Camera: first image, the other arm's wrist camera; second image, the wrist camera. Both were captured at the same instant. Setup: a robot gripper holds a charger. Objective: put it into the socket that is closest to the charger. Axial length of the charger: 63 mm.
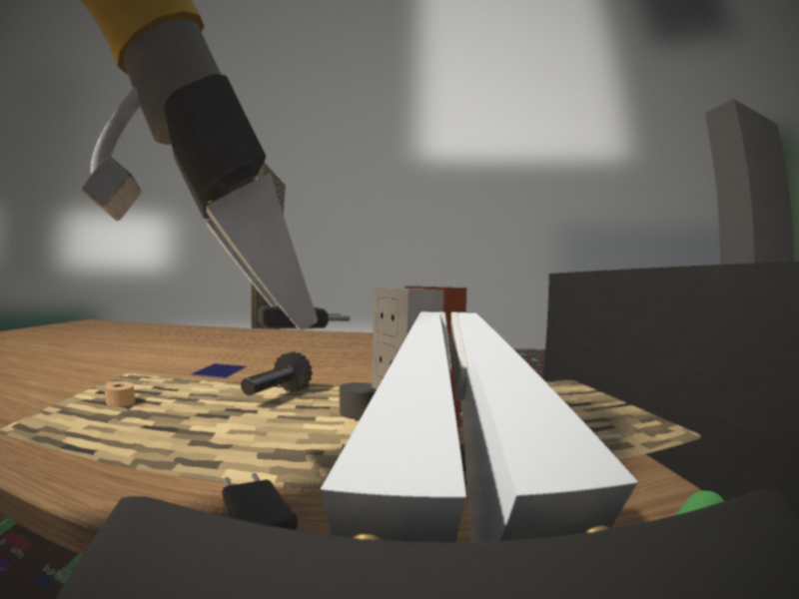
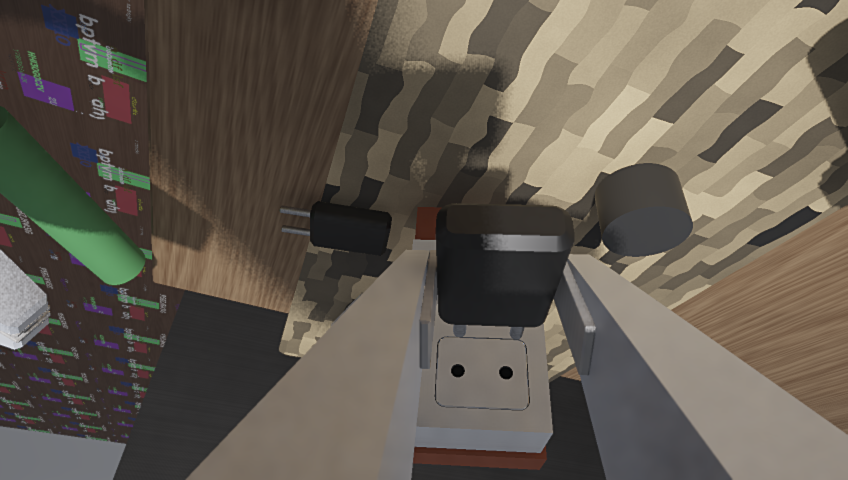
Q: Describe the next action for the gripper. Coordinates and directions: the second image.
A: It's lined up and straight, so push it straight in.
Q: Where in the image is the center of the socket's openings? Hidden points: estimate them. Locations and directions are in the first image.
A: [387, 316]
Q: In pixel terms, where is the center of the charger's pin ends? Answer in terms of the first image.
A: [344, 317]
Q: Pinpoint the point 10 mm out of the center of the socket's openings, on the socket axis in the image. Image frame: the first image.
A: [375, 316]
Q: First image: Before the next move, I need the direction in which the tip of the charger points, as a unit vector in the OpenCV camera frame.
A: [0.88, 0.01, 0.47]
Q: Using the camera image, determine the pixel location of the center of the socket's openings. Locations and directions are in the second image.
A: [481, 371]
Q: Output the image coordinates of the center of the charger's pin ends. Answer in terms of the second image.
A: [487, 333]
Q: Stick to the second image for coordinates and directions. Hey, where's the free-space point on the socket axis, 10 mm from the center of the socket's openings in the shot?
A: [483, 362]
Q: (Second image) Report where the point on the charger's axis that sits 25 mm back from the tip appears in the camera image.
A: [493, 297]
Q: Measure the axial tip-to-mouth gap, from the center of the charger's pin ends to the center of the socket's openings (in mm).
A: 35.3
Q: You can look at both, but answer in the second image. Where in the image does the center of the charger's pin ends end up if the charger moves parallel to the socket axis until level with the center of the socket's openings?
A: [481, 371]
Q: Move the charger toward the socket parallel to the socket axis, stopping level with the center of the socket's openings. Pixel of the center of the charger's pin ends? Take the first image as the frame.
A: [387, 316]
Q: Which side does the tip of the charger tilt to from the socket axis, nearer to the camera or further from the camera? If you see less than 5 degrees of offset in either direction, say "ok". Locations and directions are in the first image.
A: ok
